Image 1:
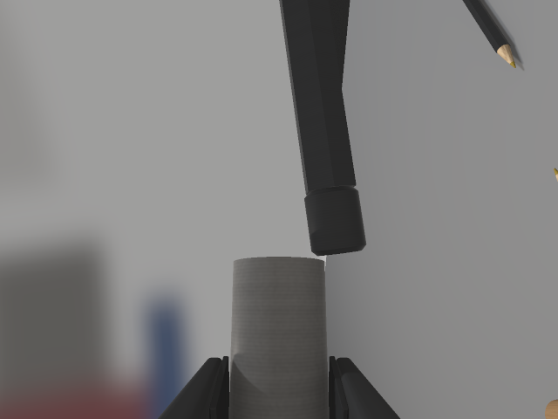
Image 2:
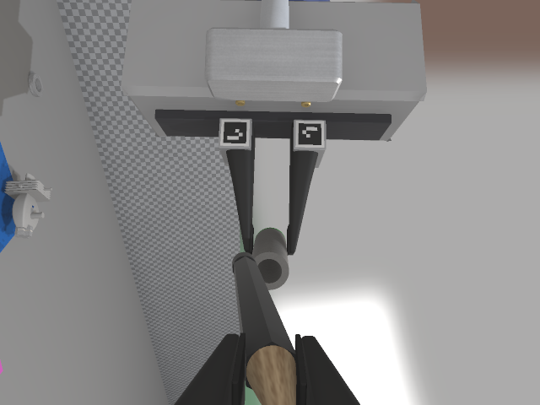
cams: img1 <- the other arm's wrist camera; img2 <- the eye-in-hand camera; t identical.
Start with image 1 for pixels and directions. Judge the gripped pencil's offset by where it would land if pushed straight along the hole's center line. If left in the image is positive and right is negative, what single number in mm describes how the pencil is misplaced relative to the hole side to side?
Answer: -12.1 mm
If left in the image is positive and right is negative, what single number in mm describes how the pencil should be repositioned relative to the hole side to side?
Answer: +12.1 mm
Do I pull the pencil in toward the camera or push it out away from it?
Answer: Push it out away from the camera, 3.1 mm.
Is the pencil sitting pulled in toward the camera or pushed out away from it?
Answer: Pulled in toward the camera, 3.1 mm.
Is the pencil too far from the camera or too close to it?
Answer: Too close to the camera, by 3.1 mm.
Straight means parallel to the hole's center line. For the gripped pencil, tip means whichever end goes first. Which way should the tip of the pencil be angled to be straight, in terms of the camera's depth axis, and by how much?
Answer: Toward the camera, 9°
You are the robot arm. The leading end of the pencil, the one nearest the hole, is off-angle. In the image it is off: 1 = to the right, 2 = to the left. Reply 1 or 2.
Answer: 1
